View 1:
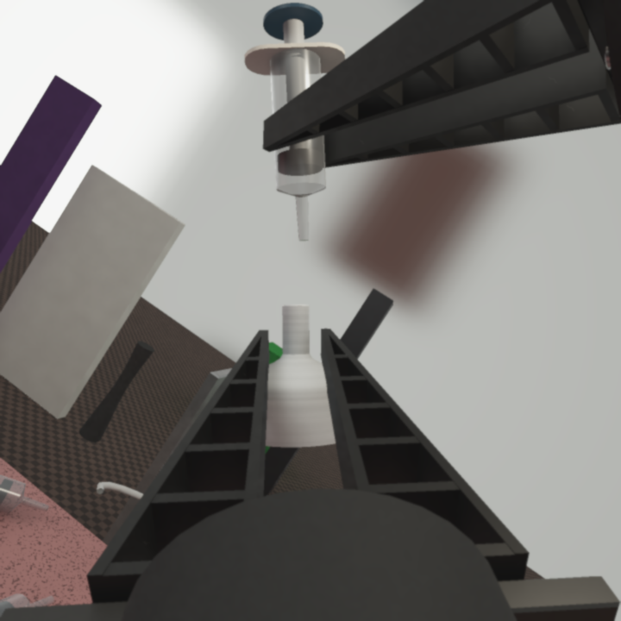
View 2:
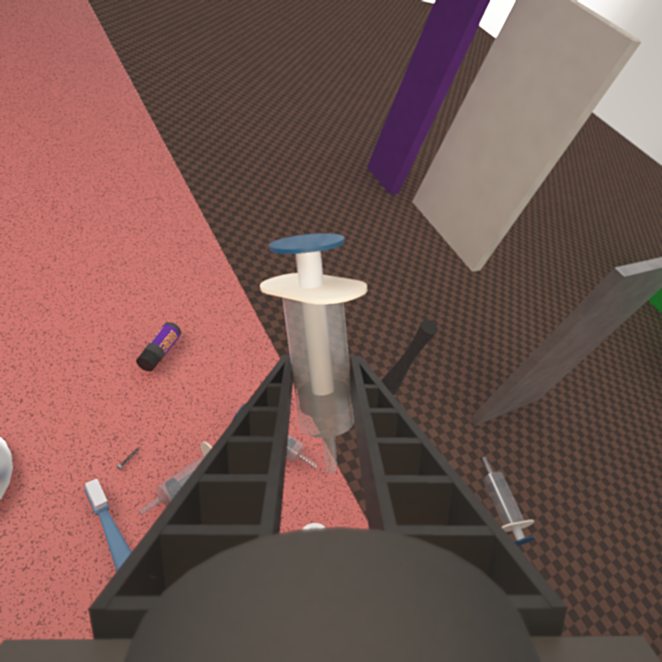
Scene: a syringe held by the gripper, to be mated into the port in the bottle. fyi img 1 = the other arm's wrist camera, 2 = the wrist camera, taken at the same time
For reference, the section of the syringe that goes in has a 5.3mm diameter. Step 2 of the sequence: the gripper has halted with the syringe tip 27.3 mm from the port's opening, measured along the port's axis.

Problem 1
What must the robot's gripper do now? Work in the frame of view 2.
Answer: Tilt the syringe's rear end 3.5 deg to the right, pivoting on its tip. Move the syringe 8 mm to the left and 2 mm nearer to the camera. Then guide it straight in.
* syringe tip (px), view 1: x=303, y=240
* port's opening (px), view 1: x=295, y=305
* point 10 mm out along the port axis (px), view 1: x=295, y=280
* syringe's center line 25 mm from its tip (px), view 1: x=300, y=180
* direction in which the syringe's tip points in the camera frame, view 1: [0.05, 1.00, 0.02]
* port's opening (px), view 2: x=314, y=531
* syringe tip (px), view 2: x=331, y=470
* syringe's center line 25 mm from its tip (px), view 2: x=325, y=414
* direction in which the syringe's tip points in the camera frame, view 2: [0.09, 0.93, 0.35]
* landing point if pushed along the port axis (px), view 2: x=334, y=526
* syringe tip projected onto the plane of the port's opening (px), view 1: x=304, y=305
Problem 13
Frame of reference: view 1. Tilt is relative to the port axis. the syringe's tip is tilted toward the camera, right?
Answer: no
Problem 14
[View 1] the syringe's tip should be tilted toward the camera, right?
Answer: yes
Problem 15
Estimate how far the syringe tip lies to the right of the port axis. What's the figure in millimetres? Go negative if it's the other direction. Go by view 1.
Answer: 4
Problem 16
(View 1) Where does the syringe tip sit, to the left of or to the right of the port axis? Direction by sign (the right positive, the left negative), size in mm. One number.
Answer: 4
